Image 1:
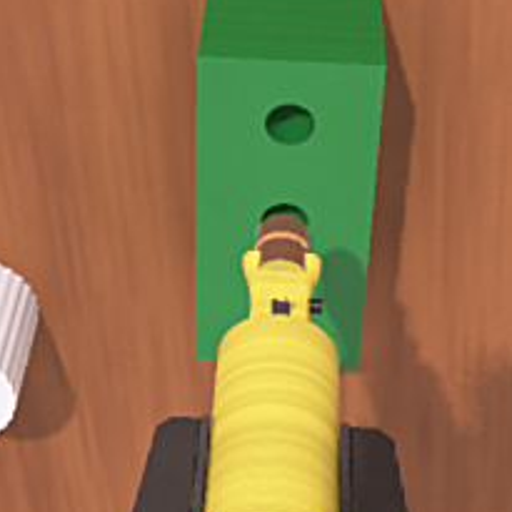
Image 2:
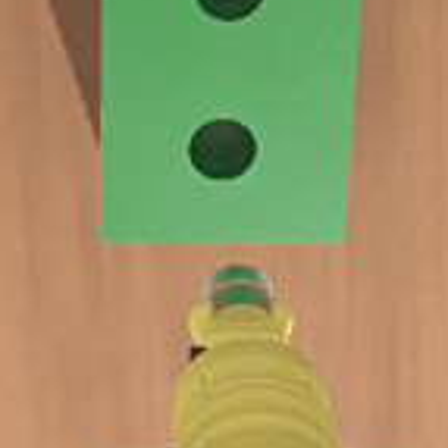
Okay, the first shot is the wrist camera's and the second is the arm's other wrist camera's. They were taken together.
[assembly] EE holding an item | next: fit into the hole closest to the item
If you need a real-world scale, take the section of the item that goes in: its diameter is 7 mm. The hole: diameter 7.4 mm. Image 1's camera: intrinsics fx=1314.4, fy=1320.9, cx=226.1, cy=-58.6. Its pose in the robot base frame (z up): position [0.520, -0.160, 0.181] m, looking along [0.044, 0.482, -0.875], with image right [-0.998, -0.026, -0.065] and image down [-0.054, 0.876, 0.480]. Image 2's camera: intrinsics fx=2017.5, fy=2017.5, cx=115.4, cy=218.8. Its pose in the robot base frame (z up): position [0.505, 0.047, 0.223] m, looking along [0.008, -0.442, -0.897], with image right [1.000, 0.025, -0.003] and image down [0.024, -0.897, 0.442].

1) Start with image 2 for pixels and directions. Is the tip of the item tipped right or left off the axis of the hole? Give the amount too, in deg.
left, 0.2°
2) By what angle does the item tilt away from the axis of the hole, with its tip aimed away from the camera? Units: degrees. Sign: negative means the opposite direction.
0.5
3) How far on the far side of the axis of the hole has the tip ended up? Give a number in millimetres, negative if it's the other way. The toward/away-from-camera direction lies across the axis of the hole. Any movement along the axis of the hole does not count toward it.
3.1
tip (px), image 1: x=283, y=232
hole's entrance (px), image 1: x=289, y=124
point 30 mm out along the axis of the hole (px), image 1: x=284, y=266
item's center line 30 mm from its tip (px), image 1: x=275, y=419
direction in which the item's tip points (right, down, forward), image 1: [0.07, -0.49, 0.87]
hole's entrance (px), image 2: x=222, y=149
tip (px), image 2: x=237, y=292
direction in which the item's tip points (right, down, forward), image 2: [0.00, -0.43, 0.90]
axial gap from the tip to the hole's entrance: 27.1 mm
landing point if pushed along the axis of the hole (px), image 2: x=224, y=175
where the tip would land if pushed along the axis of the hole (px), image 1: x=288, y=107
